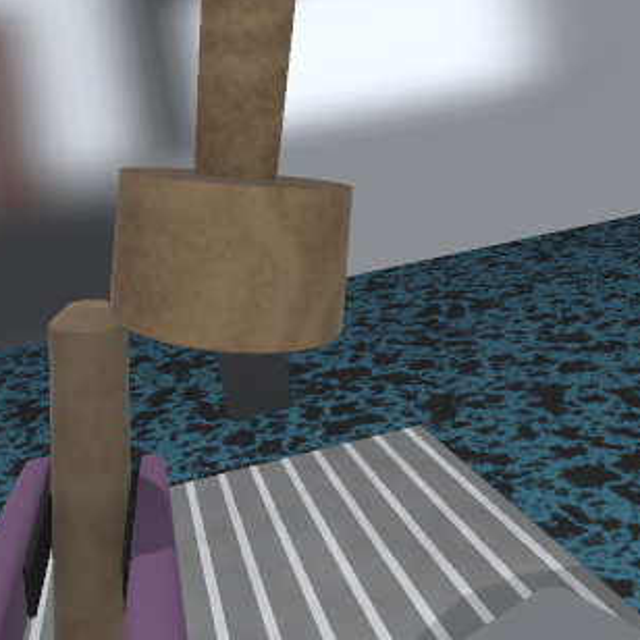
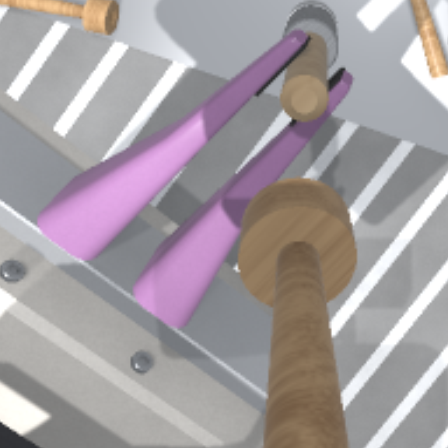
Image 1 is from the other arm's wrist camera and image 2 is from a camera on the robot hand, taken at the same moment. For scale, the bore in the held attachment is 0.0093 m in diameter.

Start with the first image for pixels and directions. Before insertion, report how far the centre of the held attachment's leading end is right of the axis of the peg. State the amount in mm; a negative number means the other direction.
13.1

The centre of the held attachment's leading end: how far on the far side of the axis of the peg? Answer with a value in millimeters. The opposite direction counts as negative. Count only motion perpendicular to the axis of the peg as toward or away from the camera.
-18.8

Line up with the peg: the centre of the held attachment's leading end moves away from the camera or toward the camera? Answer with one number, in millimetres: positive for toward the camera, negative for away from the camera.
-18.8

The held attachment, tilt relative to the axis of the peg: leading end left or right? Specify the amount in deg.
5° left

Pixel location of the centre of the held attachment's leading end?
[224, 317]

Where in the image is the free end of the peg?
[88, 304]

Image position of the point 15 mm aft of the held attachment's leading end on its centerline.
[237, 142]

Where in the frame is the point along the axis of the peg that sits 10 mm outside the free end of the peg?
[86, 214]

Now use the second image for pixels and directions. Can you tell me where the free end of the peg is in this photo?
[304, 101]

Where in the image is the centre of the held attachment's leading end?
[296, 226]

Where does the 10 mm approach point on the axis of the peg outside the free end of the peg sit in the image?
[302, 115]

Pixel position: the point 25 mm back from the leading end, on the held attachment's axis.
[300, 303]

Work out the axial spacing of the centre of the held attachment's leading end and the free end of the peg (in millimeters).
2.5

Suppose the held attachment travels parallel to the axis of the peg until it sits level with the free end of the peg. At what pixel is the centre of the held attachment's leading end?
[297, 221]

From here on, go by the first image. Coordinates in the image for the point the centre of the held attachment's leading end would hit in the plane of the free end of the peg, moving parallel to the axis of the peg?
[225, 346]

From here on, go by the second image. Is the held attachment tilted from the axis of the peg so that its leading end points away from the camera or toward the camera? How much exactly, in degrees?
4° toward

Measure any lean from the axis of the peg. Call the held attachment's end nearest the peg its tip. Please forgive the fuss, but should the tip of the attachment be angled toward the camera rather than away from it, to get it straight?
No
